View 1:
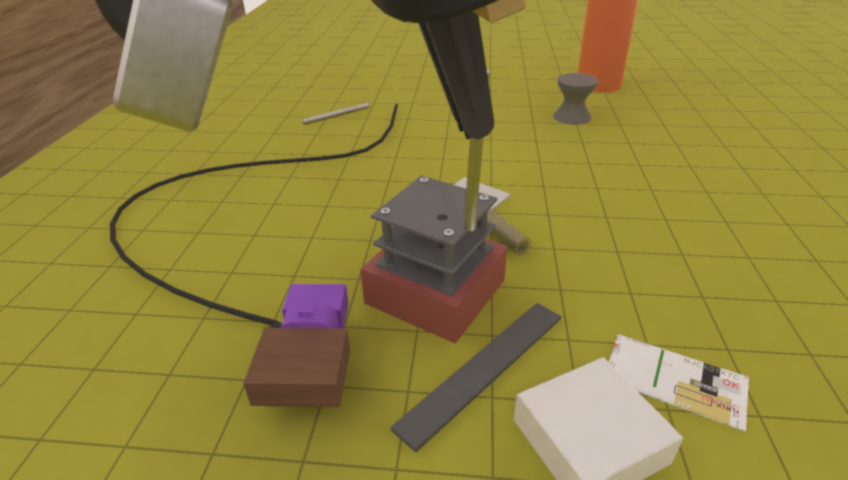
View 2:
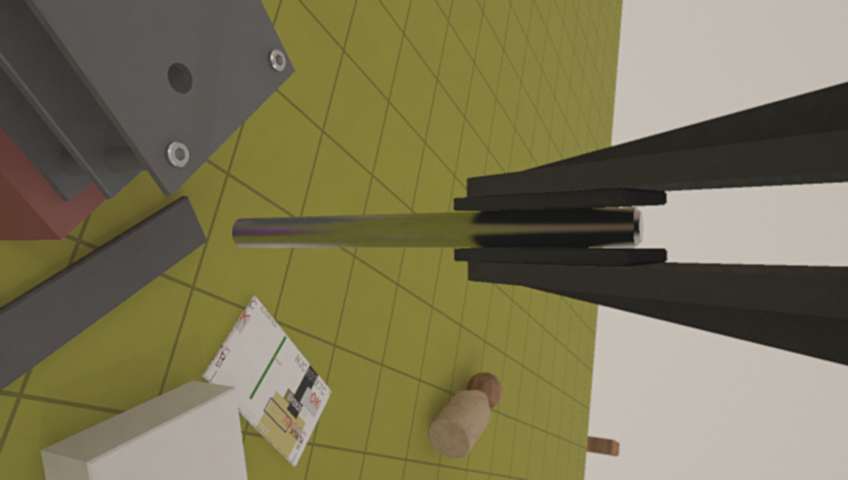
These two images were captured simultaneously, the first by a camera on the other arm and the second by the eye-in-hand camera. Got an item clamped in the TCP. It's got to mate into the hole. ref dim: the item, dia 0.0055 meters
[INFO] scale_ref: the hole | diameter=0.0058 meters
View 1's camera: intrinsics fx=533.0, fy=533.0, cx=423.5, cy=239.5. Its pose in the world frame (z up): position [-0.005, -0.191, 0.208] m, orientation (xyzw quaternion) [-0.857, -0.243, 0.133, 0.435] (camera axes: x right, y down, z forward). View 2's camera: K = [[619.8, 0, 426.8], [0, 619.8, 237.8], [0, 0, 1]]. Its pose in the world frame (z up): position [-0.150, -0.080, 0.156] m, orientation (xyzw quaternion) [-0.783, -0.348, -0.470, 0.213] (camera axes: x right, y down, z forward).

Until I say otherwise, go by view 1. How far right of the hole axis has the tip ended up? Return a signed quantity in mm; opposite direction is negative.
+12.9

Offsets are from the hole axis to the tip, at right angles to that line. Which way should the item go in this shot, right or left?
It should go left.

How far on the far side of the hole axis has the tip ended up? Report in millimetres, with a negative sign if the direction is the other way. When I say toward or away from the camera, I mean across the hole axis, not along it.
-26.8

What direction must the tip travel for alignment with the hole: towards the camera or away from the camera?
Away

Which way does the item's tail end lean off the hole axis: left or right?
Right

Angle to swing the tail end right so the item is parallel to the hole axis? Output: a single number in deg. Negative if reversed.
-2

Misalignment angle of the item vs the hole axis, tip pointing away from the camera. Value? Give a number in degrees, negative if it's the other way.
-1
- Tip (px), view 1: (469, 229)
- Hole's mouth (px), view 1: (442, 217)
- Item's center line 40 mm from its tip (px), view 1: (476, 147)
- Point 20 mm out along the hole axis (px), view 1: (442, 182)
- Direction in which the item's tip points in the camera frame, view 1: [-0.02, 0.82, 0.58]
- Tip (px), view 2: (239, 232)
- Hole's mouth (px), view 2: (180, 78)
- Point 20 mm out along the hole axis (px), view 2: (259, 63)
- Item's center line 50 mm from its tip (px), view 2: (494, 229)
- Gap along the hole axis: 11.8 mm
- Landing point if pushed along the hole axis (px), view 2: (194, 233)
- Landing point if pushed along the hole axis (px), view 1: (468, 250)
